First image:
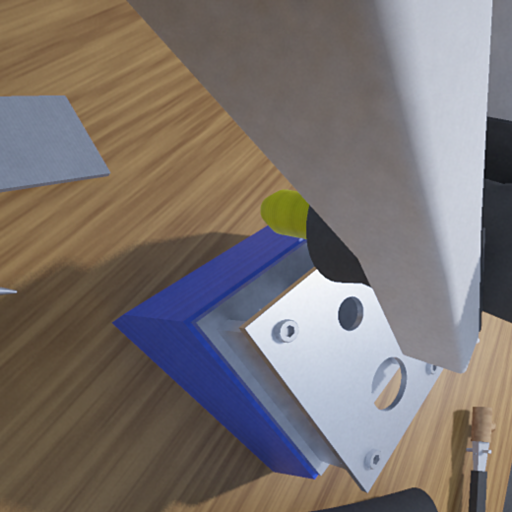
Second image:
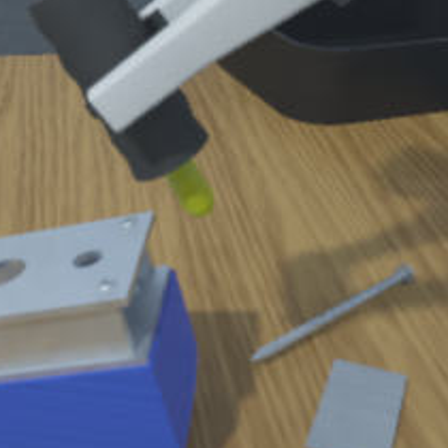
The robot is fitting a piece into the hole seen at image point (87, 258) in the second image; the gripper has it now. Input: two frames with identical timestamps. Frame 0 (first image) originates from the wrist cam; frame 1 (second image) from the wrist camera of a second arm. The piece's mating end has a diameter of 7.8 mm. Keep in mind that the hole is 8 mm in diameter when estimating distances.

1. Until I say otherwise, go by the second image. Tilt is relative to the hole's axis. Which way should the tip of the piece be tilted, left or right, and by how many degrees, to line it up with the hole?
Left, 15 degrees
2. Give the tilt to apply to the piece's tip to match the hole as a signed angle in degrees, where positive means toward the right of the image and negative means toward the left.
-15°
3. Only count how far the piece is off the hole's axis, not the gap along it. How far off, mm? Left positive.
-30.0 mm
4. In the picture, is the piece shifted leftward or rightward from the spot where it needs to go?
It's shifted rightward.
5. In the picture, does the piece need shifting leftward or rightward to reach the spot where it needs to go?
It needs shifting leftward.
